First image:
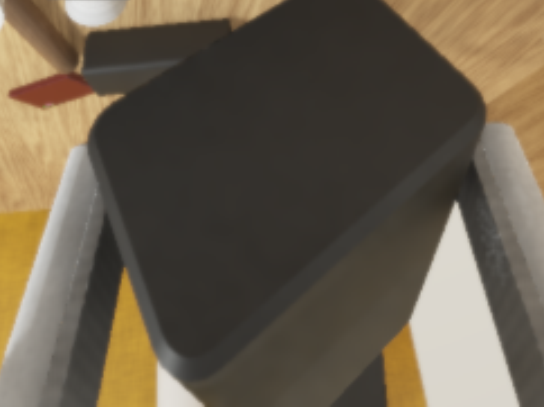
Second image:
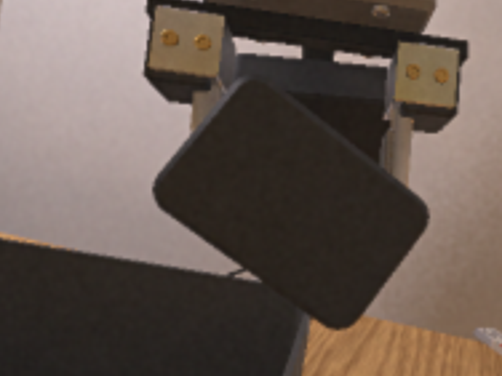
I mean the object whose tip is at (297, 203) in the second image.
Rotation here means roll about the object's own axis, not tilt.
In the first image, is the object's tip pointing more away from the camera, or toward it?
Away
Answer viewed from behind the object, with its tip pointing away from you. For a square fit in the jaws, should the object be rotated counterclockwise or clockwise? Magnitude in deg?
Clockwise, 32 deg
